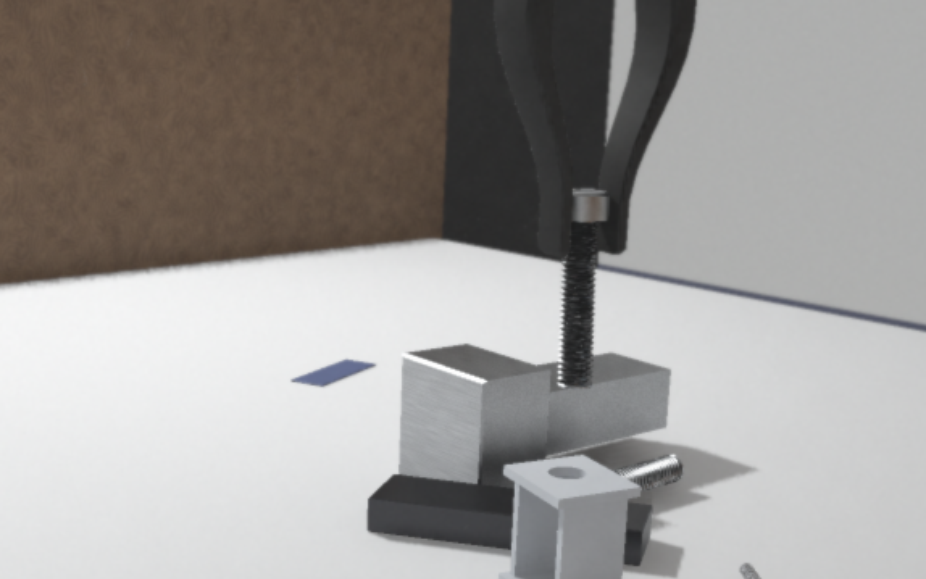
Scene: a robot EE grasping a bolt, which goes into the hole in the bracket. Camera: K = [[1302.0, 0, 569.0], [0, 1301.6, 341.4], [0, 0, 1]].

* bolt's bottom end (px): [574, 385]
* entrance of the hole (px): [567, 472]
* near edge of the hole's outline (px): [566, 479]
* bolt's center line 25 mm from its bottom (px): [577, 311]
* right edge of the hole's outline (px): [586, 474]
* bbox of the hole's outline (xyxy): [548, 466, 586, 479]
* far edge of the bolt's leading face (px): [575, 382]
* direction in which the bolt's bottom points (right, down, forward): [-0.03, 0.98, 0.18]
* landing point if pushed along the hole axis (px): [569, 467]

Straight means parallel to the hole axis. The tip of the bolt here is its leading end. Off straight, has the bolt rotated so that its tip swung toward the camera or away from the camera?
Toward the camera

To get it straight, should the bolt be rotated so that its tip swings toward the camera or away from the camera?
Away from the camera

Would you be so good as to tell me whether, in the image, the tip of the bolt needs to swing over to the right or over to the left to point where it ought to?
It needs to swing 2° over to the left.

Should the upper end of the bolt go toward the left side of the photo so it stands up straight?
No

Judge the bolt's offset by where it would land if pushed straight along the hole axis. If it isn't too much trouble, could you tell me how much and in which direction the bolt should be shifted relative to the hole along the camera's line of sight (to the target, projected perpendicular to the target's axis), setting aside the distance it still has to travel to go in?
5.4 mm toward the camera

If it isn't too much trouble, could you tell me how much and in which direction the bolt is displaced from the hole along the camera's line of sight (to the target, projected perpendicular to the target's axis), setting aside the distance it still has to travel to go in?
5.4 mm away from the camera
